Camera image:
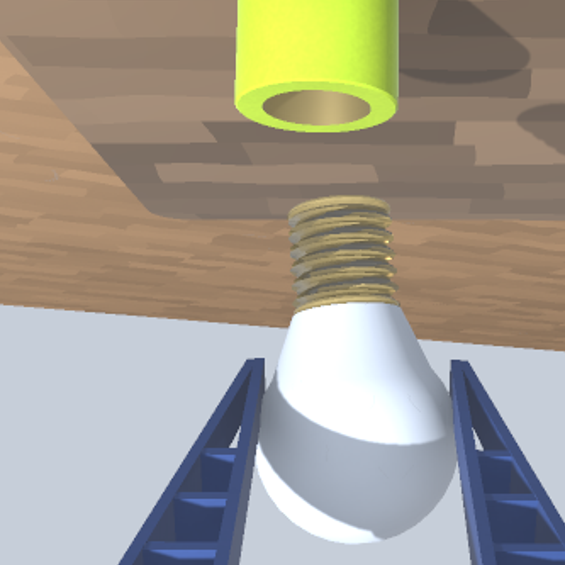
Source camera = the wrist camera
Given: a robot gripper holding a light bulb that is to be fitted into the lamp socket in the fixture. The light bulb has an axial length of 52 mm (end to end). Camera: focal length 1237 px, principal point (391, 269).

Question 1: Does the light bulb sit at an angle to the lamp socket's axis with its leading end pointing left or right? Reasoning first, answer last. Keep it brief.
Leading end at (339, 209)
50 mm back along its center line: (364, 530)
If it were straight, that would be at (334, 531)
The difference has a component of 29.4 px right
At about 6.67 px/mm, that's 29.4 / 6.67 = 4.4 mm
Its tail end leans asin(4.4 / 50) = 5° that way, so its leading end points left
Final answer: Left
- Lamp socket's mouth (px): (316, 108)
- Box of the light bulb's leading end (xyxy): [290, 194, 387, 222]
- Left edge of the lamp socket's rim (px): (262, 107)
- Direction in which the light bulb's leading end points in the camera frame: [-0.08, -0.97, 0.22]

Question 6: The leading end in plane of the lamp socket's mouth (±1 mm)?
No
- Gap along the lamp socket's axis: 16.6 mm
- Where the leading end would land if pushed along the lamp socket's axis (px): (340, 109)
